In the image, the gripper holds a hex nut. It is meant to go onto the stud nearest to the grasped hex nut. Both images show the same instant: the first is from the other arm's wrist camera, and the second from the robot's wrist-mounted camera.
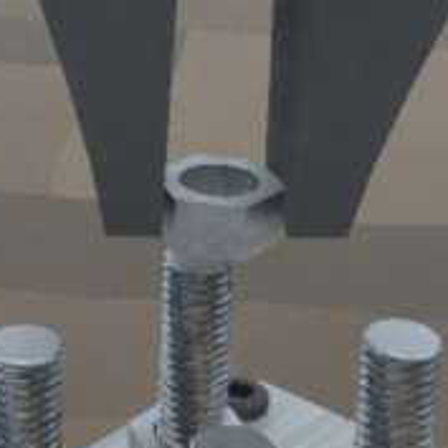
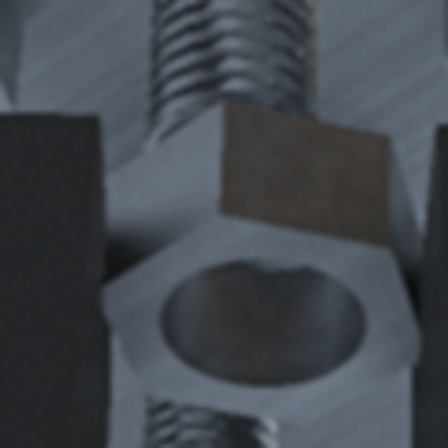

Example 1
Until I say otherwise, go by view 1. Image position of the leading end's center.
[215, 236]
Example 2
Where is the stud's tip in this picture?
[199, 254]
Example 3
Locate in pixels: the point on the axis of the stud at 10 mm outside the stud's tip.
[205, 143]
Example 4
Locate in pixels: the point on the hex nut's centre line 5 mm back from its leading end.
[218, 181]
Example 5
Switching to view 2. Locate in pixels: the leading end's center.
[266, 205]
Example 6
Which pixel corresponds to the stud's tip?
[229, 166]
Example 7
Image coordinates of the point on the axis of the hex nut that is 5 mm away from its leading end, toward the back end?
[263, 322]
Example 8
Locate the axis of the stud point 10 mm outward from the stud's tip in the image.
[220, 404]
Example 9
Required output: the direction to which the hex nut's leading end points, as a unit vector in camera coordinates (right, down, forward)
[0.02, -0.79, 0.61]
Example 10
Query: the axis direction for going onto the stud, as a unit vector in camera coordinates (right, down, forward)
[0.02, -0.79, 0.61]
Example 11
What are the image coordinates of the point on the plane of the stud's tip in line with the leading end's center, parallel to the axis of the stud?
[267, 167]
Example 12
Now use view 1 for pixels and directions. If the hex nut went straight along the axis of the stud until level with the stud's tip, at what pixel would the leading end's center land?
[214, 254]
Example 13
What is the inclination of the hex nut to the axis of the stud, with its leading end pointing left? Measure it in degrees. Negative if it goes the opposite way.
0
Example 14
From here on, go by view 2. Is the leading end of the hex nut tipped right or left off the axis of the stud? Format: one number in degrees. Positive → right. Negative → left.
0
